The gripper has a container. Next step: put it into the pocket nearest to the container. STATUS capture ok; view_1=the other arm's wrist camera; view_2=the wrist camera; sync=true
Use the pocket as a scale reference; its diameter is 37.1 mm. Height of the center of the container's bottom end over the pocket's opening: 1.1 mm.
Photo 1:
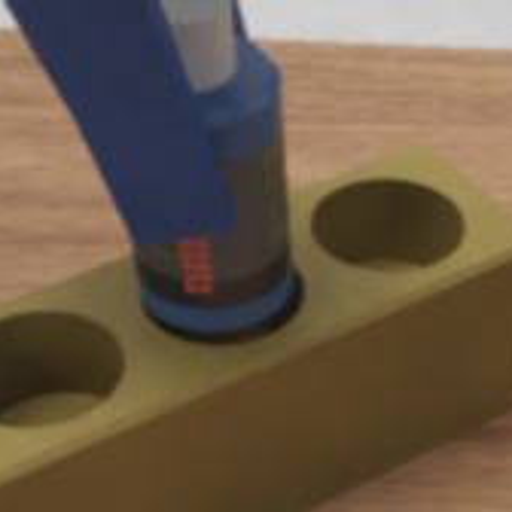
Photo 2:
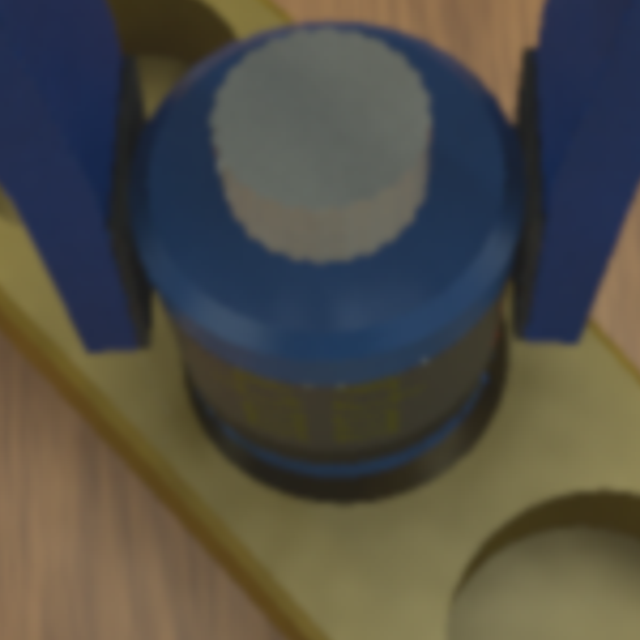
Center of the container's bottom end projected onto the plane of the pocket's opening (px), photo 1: (217,292)
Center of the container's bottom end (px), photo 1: (216,288)
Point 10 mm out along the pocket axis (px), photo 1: (218,252)
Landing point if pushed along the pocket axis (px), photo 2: (340,342)
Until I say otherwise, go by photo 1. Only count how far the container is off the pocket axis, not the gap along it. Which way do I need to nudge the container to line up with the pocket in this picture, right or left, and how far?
Right, 1.3 mm
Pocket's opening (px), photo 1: (222,291)
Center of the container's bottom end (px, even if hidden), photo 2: (339,339)
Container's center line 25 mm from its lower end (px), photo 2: (333,266)
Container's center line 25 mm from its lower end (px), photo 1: (204,184)
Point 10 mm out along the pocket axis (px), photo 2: (343,325)
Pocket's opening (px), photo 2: (345,352)
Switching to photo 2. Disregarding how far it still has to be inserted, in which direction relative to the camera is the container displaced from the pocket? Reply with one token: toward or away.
away
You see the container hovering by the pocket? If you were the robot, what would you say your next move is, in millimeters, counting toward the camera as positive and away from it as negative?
+1.2 mm
